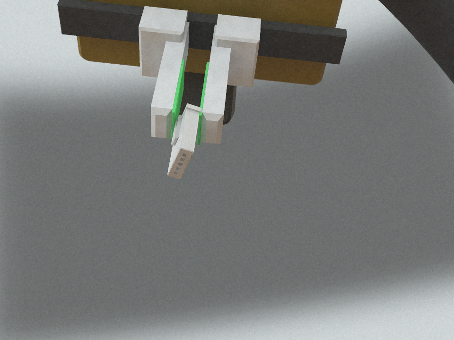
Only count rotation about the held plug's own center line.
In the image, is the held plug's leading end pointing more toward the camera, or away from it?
toward
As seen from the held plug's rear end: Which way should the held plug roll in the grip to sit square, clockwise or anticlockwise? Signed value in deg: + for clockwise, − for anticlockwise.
+16.0
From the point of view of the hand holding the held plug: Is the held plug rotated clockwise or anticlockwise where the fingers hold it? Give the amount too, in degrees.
anticlockwise, 16.0°
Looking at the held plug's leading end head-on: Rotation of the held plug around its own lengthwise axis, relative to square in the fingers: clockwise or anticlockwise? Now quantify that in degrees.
clockwise, 16.0°
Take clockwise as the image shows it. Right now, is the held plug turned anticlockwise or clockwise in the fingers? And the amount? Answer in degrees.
clockwise, 16.0°
